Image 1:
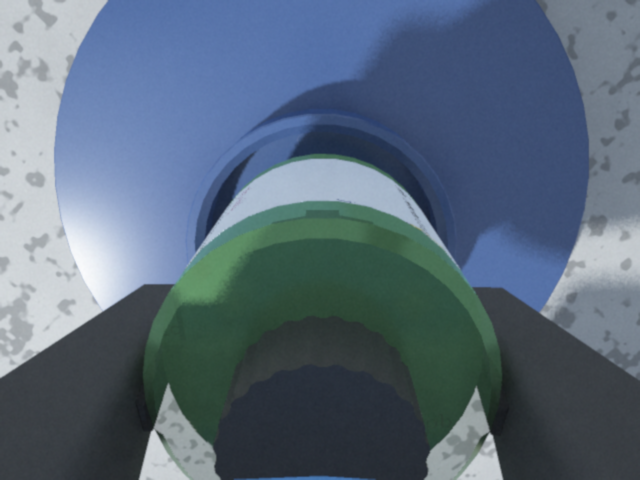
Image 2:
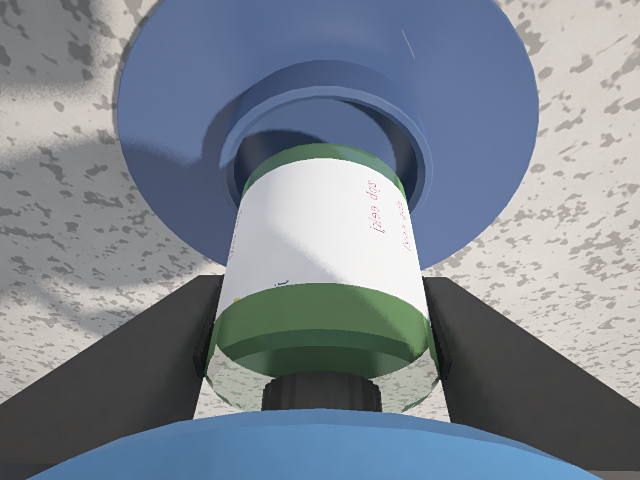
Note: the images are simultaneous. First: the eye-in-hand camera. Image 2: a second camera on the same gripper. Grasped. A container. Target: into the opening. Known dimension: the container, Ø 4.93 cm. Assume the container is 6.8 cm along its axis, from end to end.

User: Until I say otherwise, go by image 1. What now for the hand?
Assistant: It's lined up and straight, so push it straight in.
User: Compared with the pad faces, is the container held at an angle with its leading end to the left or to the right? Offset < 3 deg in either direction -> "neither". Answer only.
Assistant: neither
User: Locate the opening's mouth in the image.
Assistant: (321, 252)
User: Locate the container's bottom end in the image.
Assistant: (323, 258)
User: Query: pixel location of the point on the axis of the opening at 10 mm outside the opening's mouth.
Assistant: (320, 266)
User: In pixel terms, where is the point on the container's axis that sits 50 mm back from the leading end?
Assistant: (322, 374)
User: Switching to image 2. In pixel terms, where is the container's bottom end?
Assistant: (323, 207)
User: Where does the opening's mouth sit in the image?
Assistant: (325, 187)
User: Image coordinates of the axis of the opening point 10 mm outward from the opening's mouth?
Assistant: (325, 210)
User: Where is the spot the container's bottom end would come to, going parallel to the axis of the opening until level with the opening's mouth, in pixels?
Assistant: (323, 190)
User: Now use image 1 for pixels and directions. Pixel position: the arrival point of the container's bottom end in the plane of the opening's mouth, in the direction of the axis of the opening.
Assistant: (323, 248)
